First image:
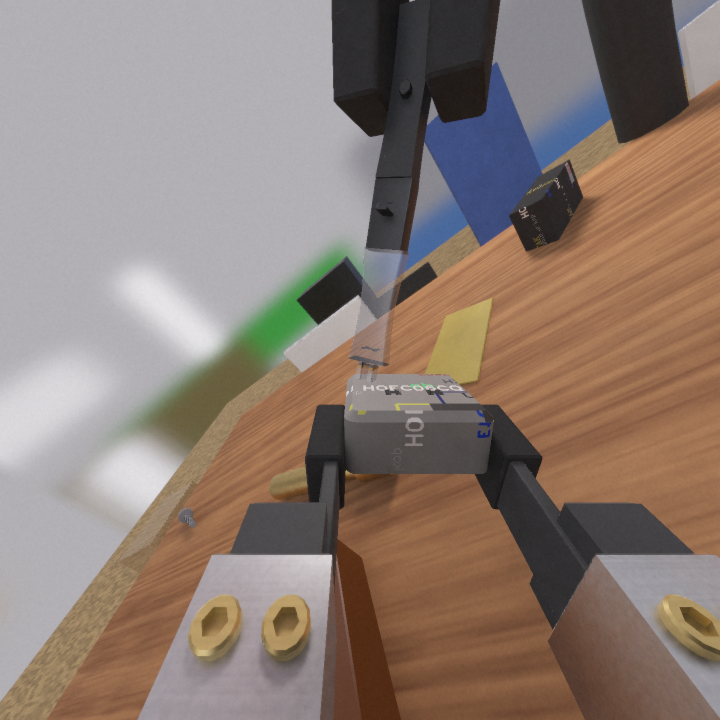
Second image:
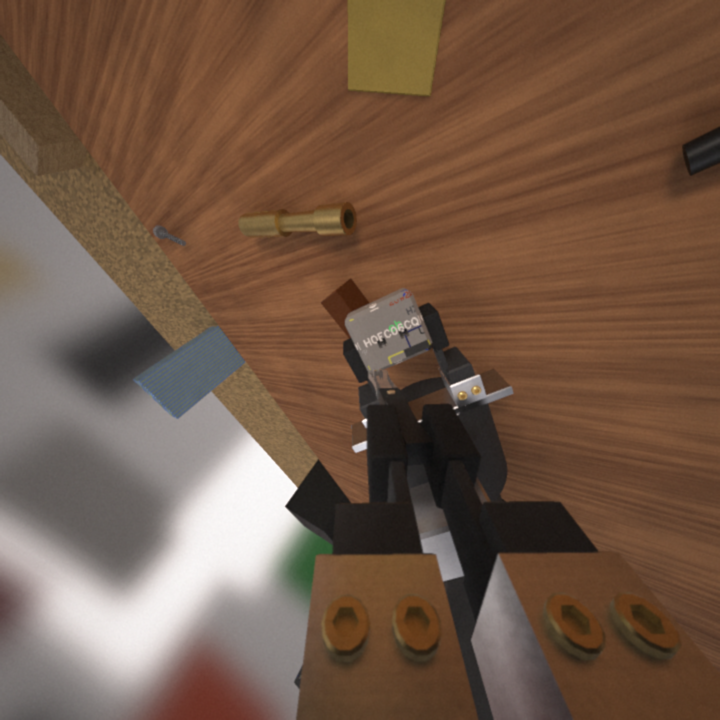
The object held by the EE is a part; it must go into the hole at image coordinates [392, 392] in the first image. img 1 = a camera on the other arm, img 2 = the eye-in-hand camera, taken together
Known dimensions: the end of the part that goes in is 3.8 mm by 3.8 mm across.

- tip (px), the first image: (366, 379)
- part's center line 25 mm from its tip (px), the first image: (383, 270)
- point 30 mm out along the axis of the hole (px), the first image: (396, 281)
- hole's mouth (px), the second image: (382, 343)
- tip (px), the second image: (376, 371)
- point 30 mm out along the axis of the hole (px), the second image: (386, 363)
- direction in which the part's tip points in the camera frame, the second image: [-0.09, -0.26, 0.96]
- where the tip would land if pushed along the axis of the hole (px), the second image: (376, 366)
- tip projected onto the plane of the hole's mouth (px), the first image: (365, 407)
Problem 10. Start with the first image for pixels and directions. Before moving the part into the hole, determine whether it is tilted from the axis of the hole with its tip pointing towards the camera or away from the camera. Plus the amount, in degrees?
1° towards
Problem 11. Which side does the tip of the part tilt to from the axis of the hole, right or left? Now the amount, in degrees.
8° left
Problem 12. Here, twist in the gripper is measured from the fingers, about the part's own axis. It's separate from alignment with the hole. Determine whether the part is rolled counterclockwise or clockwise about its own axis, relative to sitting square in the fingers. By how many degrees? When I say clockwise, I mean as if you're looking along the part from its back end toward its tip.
Hard to tell from this view: probably between 7° clockwise and 23° counterclockwise. A closer look or another angle would help.
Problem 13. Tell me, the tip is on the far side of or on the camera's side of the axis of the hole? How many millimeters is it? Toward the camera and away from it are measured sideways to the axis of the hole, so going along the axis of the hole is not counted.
11.0 mm to the camera's side
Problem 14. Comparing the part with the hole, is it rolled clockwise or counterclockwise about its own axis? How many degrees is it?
Can't tell exactly from this view: somewhere between 34° clockwise and 4° clockwise. A closer look or another angle would help.
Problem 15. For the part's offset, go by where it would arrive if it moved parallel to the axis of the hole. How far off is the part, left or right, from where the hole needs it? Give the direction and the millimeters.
7.0 mm left
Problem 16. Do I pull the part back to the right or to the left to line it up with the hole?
right
